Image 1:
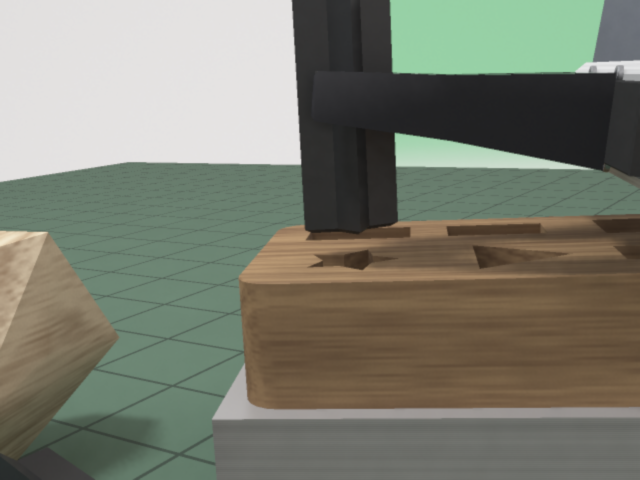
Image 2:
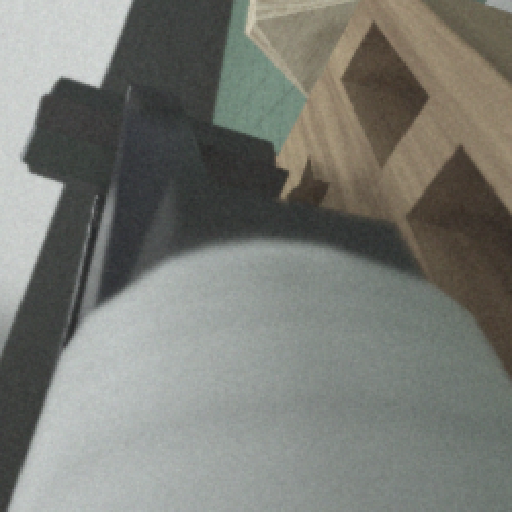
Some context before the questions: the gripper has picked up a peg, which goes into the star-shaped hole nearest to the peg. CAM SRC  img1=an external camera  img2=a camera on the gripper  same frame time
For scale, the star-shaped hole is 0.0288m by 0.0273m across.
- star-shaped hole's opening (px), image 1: (350, 259)
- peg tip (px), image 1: (348, 227)
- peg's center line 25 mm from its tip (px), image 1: (344, 144)
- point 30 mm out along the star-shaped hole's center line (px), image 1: (345, 160)
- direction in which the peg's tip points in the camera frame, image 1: [0.05, 0.98, 0.19]
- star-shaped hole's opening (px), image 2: (304, 206)
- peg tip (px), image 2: (269, 195)
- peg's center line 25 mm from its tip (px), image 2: (184, 168)
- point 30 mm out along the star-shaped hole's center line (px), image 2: (201, 173)
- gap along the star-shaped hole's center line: 10.0 mm
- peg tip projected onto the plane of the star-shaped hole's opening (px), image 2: (304, 206)
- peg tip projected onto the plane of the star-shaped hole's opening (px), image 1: (350, 259)
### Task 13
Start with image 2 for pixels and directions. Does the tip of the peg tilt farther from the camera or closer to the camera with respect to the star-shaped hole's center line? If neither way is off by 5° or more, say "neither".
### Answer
neither
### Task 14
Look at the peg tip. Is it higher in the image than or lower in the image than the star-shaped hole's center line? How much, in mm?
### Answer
0.1 mm lower
